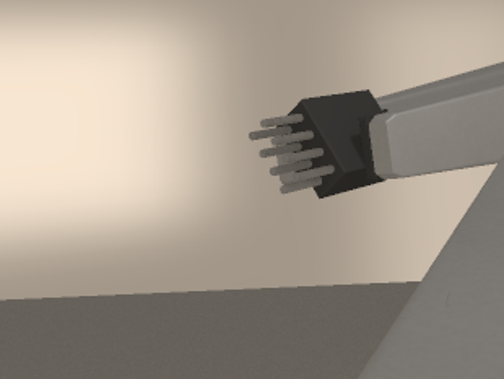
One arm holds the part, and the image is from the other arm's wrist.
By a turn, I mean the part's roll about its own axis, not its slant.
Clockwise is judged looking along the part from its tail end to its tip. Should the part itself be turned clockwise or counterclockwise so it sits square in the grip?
Counterclockwise
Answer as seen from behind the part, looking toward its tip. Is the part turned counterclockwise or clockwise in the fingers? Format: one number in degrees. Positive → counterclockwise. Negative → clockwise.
-31
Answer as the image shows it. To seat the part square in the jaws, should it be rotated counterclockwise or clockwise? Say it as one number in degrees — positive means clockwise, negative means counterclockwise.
31
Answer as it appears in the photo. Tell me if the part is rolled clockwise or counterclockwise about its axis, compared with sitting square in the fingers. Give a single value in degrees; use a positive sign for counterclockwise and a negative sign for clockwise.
31
